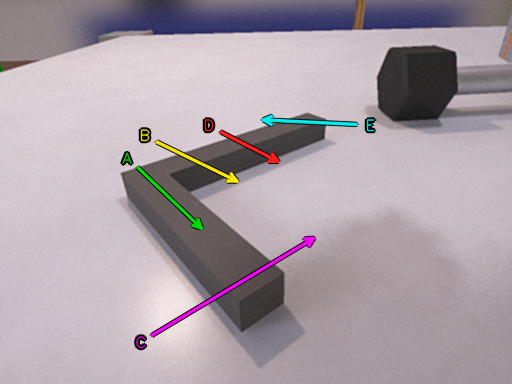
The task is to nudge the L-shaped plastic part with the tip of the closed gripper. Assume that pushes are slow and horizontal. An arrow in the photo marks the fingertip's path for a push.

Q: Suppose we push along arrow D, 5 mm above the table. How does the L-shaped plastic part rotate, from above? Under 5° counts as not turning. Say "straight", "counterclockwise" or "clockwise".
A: clockwise
